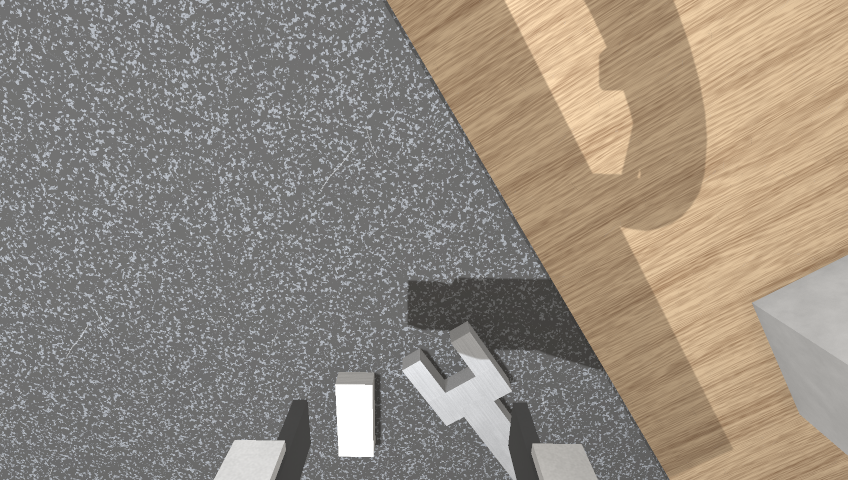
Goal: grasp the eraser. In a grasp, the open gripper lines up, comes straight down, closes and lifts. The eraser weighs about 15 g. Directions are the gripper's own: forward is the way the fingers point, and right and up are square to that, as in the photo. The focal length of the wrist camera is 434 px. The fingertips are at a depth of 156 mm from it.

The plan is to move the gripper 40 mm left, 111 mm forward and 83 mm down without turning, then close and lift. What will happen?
It's held firmly, and lifts cleanly.
